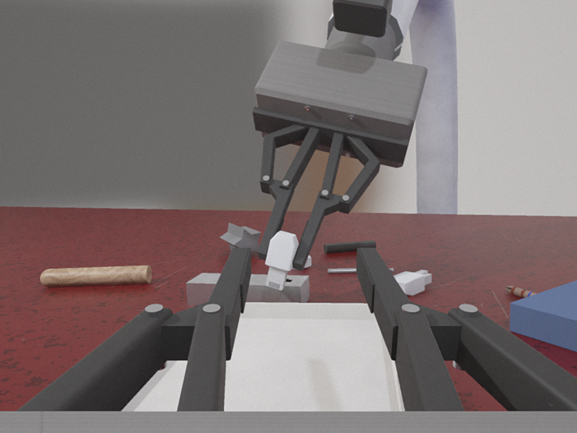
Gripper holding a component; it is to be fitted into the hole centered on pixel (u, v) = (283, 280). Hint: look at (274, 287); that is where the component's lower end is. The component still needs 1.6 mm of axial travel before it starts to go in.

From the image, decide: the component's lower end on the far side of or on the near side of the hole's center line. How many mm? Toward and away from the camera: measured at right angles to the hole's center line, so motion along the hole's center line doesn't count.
Unclear from this view: probably between 26 mm to the near side and 14 mm to the near side. A closer look or another angle would help.
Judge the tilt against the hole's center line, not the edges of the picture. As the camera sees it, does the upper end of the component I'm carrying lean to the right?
Yes
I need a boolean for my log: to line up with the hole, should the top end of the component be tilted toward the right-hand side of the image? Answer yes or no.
no
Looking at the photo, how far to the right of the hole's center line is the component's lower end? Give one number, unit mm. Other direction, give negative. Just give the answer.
-6
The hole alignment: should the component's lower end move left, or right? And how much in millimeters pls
6 mm right
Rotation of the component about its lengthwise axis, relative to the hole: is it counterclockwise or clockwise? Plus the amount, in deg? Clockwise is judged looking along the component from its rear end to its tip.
Unclear from this view: probably between 19 deg clockwise and 8 deg counterclockwise. I'd look again from closer, or from another side.
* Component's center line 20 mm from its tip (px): (281, 259)
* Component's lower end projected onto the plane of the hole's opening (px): (274, 289)
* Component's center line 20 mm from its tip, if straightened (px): (273, 258)
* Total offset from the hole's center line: 22 mm
